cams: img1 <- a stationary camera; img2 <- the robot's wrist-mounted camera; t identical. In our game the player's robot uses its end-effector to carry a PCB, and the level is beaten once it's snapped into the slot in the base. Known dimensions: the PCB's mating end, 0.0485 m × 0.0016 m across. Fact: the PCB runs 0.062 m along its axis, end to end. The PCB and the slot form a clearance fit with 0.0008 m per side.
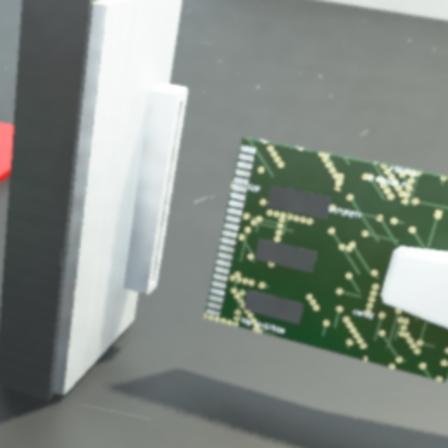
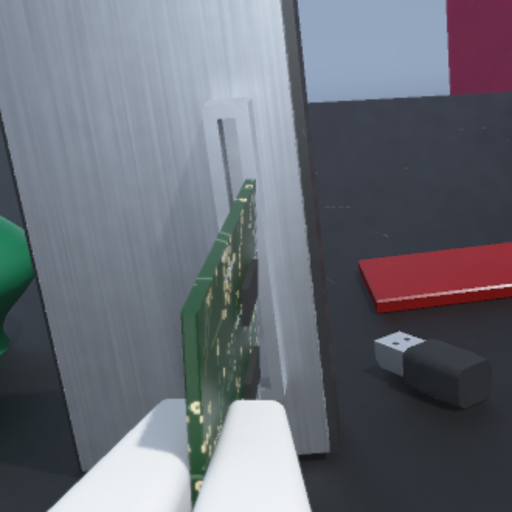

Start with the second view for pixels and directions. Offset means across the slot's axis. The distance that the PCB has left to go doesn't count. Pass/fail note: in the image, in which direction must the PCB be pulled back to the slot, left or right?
Left
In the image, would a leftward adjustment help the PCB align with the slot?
Yes
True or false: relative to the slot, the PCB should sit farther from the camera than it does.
False
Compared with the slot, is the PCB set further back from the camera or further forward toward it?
Further back
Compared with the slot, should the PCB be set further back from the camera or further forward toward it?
Further forward
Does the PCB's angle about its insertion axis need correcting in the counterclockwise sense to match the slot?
Yes.
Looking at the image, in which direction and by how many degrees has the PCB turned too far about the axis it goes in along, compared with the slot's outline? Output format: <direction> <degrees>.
clockwise 6
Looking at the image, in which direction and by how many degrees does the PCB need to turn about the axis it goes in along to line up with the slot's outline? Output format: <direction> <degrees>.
counterclockwise 6
